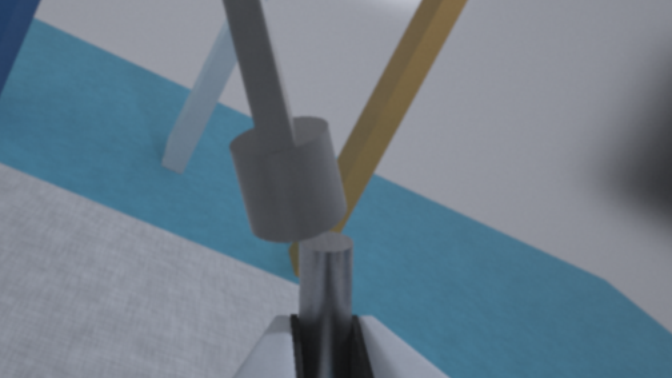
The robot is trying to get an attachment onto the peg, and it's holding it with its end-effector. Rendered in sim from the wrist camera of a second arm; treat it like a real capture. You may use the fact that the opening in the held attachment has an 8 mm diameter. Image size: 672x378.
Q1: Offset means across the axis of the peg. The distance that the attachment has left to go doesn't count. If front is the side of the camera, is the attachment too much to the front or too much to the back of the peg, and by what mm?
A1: Too much to the front, 12.6 mm.
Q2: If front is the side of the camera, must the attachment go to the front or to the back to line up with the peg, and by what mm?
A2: To the back, 12.6 mm.
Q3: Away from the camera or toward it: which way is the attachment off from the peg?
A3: toward
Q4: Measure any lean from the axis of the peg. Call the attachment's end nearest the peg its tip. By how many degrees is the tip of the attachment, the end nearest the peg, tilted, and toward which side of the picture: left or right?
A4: 13° to the right
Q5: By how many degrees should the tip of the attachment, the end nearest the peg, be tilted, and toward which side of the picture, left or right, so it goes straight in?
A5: 13° to the left
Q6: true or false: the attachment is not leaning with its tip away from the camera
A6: false
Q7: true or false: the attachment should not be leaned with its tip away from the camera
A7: true
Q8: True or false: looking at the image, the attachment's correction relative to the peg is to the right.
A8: True
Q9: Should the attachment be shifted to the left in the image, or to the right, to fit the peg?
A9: It should be shifted to the right.
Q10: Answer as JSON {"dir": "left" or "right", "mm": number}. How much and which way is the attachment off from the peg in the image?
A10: {"dir": "left", "mm": 3.7}
